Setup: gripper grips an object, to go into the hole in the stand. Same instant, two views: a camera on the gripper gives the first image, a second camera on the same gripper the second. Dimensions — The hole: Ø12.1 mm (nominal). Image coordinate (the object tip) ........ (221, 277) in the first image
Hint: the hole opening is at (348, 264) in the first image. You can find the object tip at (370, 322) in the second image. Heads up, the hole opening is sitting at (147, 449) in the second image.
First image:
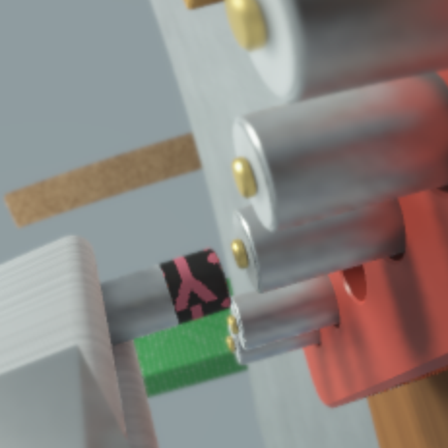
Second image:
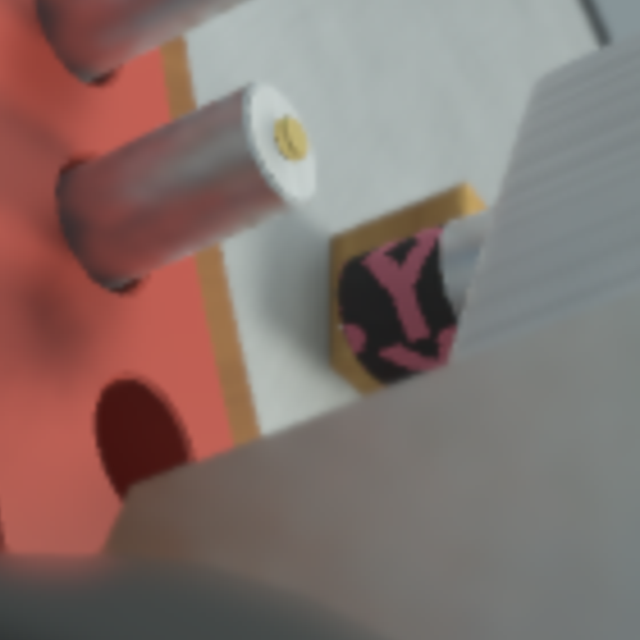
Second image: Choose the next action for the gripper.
Swing the object's tail end 3° farther from the camera, pivoting on its tip. Move the object 3.2 mm down in the image and 6.2 mm closer to the camera. Then push it straight in.
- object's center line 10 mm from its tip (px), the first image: (164, 296)
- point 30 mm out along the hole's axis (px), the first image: (167, 317)
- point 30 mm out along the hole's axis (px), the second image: (476, 330)
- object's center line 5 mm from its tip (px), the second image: (425, 304)
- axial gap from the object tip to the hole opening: 19.7 mm
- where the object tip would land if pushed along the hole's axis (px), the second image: (173, 397)
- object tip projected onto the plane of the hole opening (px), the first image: (332, 245)
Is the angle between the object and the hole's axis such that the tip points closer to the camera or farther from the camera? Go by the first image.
farther
